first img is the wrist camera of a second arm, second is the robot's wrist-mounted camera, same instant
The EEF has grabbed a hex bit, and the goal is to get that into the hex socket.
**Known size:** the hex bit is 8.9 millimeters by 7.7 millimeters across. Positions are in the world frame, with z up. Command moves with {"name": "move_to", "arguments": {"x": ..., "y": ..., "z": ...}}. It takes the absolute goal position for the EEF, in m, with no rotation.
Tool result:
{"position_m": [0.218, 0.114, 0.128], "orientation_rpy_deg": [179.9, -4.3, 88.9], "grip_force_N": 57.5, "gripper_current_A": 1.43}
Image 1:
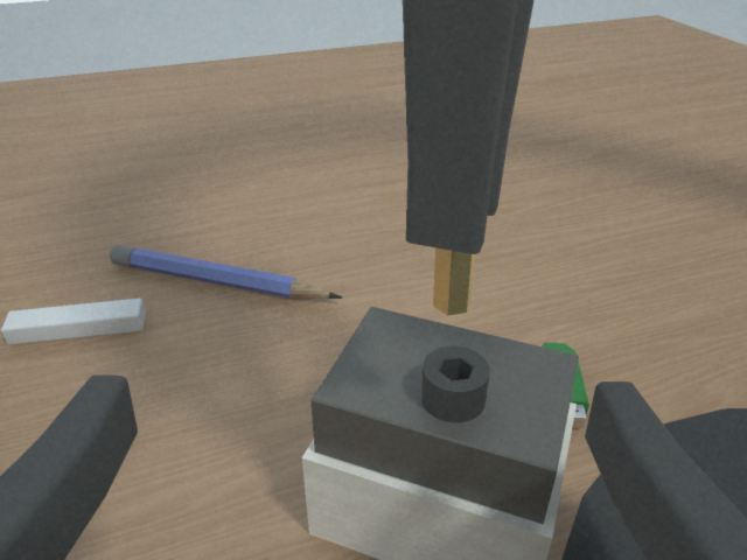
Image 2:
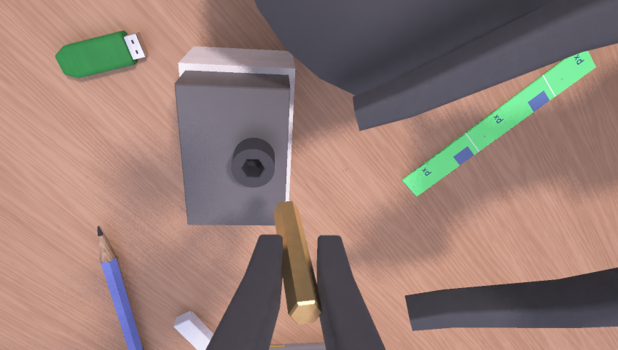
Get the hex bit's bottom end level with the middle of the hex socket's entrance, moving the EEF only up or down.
{"name": "move_to", "arguments": {"x": 0.218, "y": 0.114, "z": 0.097}}
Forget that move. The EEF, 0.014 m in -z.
{"name": "move_to", "arguments": {"x": 0.218, "y": 0.114, "z": 0.114}}
